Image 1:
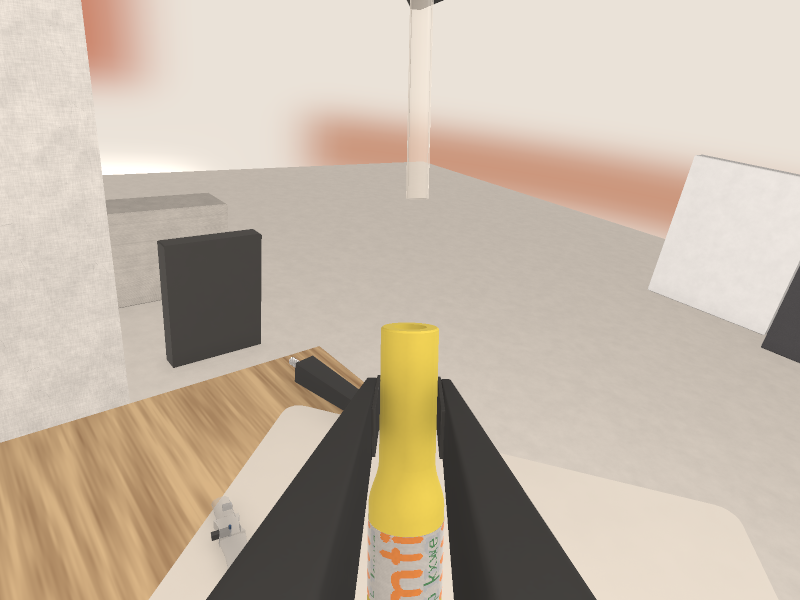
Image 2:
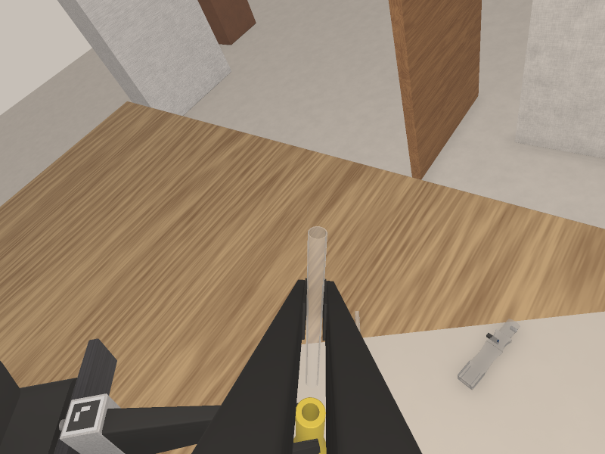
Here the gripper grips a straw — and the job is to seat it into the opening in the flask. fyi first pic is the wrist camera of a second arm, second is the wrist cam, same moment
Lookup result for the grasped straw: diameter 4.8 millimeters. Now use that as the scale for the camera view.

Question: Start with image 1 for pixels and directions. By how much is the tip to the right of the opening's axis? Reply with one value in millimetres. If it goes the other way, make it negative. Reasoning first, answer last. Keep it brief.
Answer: Tip at [417, 198], opening at [410, 326]
Gap along the axis ≈ 28.1 mm
Pushed straight in, it lands at [414, 326]
Its miss has a component of 4.3 px to the right
Scale that way ≈ 4.5 px/mm
Offset = 4.3 / 4.5 = 1.0 mm
So: 1.0
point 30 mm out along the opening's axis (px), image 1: [413, 189]
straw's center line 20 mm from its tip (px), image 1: [419, 103]
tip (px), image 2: [312, 381]
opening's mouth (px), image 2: [310, 412]
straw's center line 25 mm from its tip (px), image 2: [313, 345]
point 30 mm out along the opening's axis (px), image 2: [311, 376]
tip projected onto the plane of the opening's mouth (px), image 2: [310, 414]
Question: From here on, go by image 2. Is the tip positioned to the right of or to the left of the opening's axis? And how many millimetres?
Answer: 0.1 mm right
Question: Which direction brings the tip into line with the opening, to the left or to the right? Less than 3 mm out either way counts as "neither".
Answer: neither
